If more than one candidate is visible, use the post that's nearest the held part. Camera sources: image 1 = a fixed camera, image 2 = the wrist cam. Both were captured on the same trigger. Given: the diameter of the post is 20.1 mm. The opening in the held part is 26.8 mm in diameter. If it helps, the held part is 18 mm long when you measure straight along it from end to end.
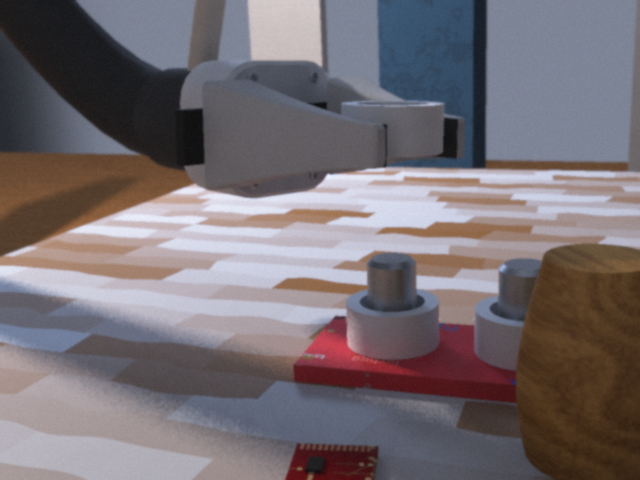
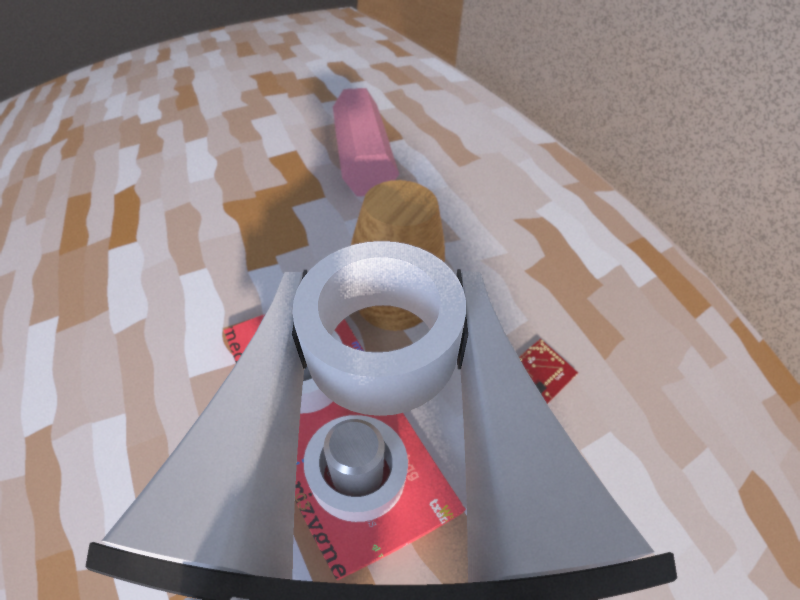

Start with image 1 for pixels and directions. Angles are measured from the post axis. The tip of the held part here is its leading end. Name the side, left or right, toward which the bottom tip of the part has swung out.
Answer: left
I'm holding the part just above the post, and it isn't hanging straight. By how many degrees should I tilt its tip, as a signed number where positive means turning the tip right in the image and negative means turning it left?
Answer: 2°
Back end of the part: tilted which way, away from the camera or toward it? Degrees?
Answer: Away from the camera, 2°
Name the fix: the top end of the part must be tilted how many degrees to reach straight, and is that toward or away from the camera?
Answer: 2 degrees toward the camera
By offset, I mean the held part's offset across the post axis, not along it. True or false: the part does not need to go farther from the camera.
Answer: False
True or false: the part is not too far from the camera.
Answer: True
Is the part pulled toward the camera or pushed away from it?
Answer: pulled
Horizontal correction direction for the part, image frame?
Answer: left
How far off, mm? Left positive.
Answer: -1.0 mm
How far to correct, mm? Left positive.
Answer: 1.0 mm
